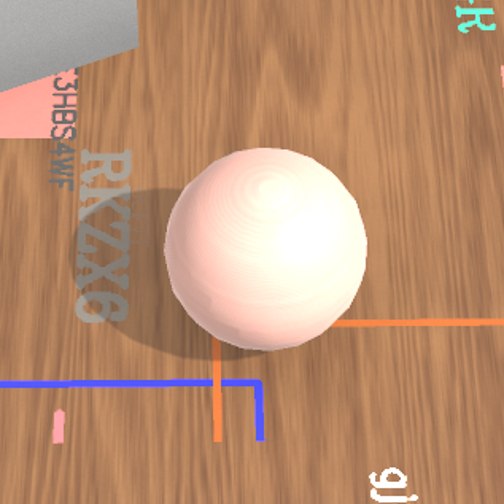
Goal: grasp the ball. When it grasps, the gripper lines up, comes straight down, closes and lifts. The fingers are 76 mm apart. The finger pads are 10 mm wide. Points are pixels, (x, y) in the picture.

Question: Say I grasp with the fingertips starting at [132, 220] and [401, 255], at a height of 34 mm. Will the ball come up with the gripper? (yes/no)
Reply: yes
